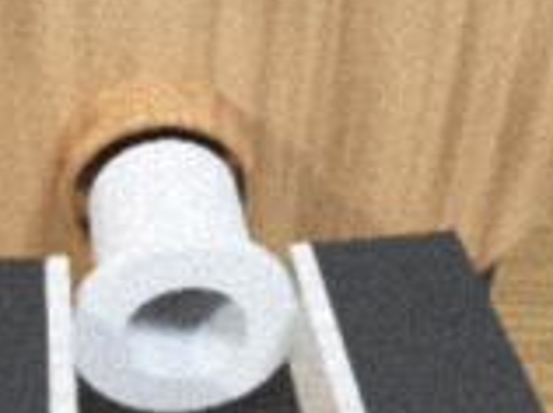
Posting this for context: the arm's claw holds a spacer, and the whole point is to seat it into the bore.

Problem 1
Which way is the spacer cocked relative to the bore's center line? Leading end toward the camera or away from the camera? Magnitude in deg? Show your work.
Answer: If it were straight, the spacer would be seen about 41° from end-on
It's seen about 37° from end-on
Its tail end leans 41 - 37 = 4° toward the camera, so its leading end points away from the camera
So: away, 4°
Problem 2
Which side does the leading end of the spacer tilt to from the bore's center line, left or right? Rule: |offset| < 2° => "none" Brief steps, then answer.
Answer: Leading end at [162, 202]
10 mm back along its center line: [173, 266]
If it were straight, that would be at [173, 271]
The difference has a component of 1.2 px right
At about 10.87 px/mm, that's 1.2 / 10.87 = 0.1 mm
Its tail end leans asin(0.1 / 10) = 1° that way, so its leading end points left
So: none
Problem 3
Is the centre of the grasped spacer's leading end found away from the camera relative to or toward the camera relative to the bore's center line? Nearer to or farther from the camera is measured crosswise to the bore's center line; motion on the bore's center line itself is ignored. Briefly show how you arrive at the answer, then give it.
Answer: Leading end at [162, 202], bore at [159, 197]
Gap along the axis ≈ 2.7 mm
Pushed straight in, it lands at [160, 185]
Its miss has a component of 12.0 px toward the camera
Scale that way ≈ 7.42 px/mm
Offset = 12.0 / 7.42 = 1.6 mm
So: toward
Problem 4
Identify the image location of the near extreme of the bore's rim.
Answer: [148, 128]
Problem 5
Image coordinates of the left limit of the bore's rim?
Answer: [71, 210]
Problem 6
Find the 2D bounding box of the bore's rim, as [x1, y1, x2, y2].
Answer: [71, 126, 247, 261]
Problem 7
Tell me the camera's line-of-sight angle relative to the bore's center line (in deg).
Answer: 41°
